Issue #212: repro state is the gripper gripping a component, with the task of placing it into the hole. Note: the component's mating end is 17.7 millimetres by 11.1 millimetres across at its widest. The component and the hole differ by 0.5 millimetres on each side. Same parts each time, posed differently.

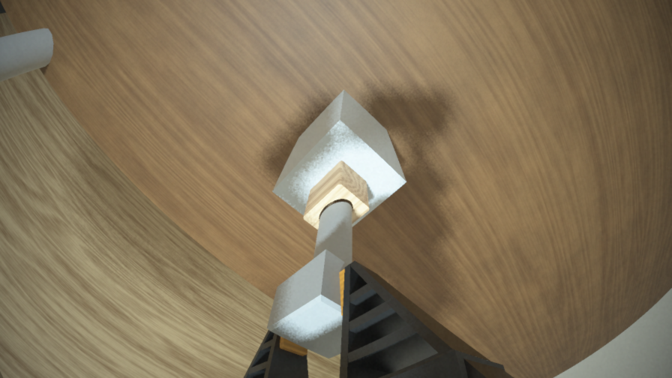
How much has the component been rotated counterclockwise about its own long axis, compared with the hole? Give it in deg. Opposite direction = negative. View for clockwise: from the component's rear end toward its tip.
0
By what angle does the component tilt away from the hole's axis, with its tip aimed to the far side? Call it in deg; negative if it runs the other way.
0
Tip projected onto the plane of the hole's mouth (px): [335, 213]
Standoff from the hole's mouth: 1 mm

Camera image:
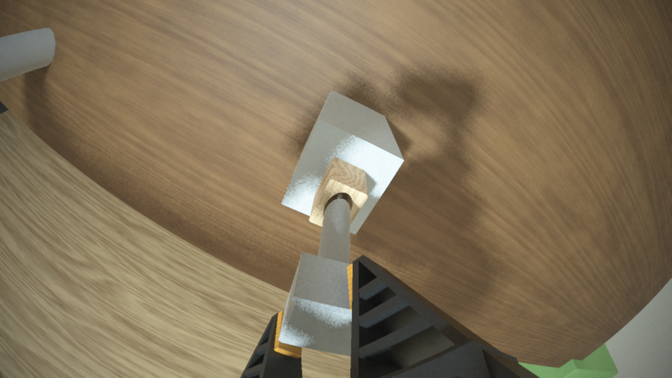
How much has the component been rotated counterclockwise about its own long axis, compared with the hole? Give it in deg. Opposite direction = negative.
8
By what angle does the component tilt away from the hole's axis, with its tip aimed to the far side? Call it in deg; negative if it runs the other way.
0
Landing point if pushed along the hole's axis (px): [337, 209]
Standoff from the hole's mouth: 4 mm

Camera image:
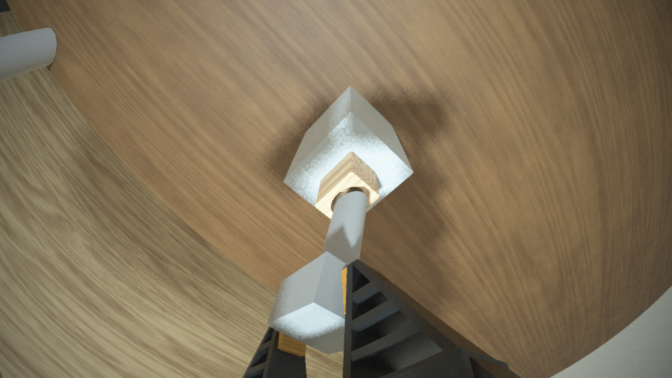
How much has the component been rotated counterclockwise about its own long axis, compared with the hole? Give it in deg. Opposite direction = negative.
2
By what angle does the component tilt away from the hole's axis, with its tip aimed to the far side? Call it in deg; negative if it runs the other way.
-7
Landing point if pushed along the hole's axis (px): [350, 193]
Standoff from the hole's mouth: 9 mm

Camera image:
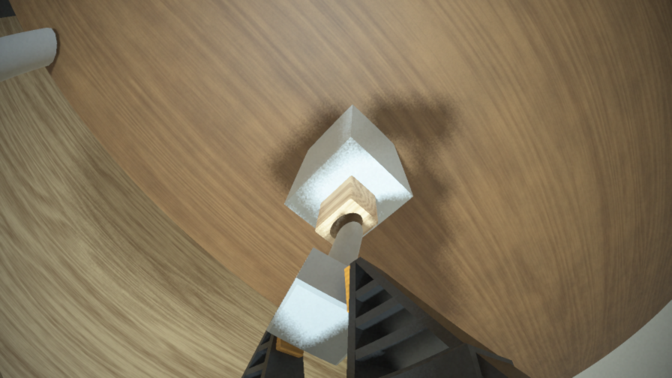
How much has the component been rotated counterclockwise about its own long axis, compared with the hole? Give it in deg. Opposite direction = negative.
17
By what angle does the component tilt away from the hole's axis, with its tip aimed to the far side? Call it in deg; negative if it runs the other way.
11
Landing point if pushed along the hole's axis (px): [349, 230]
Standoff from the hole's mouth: 5 mm

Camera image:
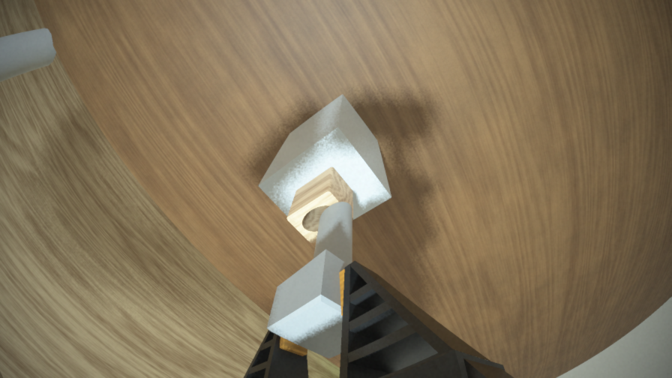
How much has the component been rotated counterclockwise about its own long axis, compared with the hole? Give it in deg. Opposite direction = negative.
10
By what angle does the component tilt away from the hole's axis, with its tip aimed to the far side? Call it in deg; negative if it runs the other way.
0
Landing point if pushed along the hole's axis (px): [335, 214]
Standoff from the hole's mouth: 0 mm

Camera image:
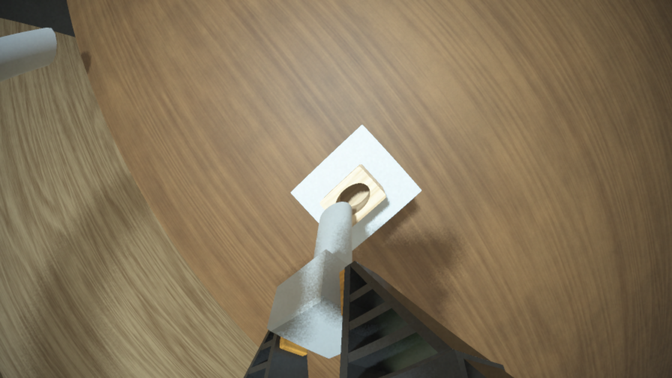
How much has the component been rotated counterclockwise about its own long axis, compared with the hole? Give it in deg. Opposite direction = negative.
2
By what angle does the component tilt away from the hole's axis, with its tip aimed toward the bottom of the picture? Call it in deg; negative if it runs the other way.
-21
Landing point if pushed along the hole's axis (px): [336, 213]
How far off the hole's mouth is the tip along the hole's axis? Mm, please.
Unclear when looking along the axis: roughly 0 to 10 mm. A side view would settle it.
